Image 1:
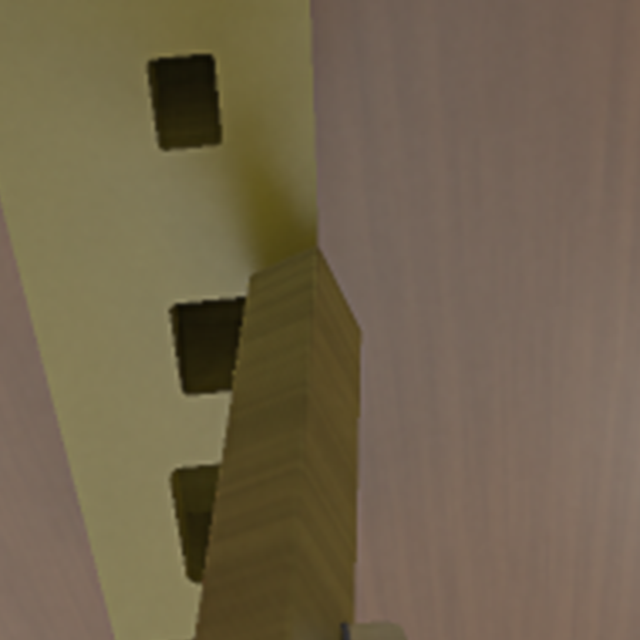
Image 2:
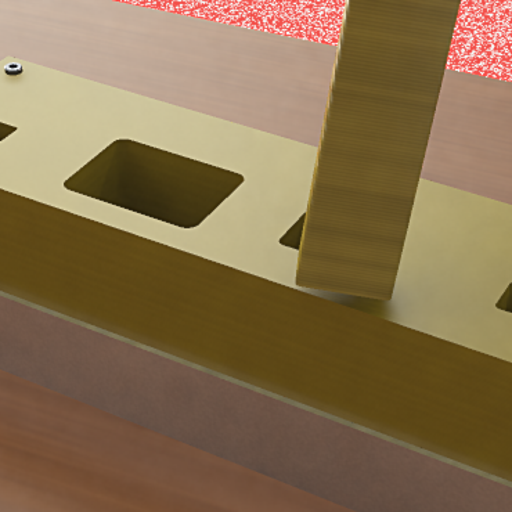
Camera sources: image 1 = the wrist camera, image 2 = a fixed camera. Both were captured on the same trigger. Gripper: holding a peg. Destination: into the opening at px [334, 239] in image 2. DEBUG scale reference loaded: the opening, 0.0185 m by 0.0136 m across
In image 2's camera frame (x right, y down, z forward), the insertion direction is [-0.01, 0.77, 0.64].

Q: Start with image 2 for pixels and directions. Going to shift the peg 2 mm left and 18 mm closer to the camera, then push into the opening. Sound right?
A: Not yet. That move goes the wrong way. Swing the peg's rear end 6 deg left and 6 deg closer to the camera, pivoting on its tip. Twist it 23 deg clockwise, as seen from its rear end. Move the peg 2 mm left and 18 mm farther from the camera. Then slide it straight in.

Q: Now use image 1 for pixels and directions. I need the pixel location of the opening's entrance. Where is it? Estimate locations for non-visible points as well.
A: [215, 348]

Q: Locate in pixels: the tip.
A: [306, 306]

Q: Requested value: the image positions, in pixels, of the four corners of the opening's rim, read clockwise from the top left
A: [167, 304], [250, 295], [259, 388], [182, 396]

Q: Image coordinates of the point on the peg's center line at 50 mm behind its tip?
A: [289, 506]

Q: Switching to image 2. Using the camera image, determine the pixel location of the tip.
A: [343, 276]

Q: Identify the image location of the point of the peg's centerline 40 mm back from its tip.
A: [387, 68]

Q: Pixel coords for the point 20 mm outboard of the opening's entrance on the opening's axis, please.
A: [342, 149]

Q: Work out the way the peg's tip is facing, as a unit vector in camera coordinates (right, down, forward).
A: [-0.13, 0.82, 0.56]

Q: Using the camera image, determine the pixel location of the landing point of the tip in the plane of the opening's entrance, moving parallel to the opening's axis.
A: [342, 294]

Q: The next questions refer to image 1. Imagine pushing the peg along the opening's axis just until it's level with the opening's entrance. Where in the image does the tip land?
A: [303, 291]

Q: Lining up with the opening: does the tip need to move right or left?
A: left

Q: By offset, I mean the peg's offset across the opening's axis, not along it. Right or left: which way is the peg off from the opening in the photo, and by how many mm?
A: Right, 16 mm

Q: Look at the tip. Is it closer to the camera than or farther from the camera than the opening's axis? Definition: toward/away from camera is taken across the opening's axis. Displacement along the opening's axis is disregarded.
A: closer

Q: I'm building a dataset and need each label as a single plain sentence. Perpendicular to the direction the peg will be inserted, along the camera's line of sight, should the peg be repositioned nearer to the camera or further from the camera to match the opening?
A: It should be repositioned further from the camera.
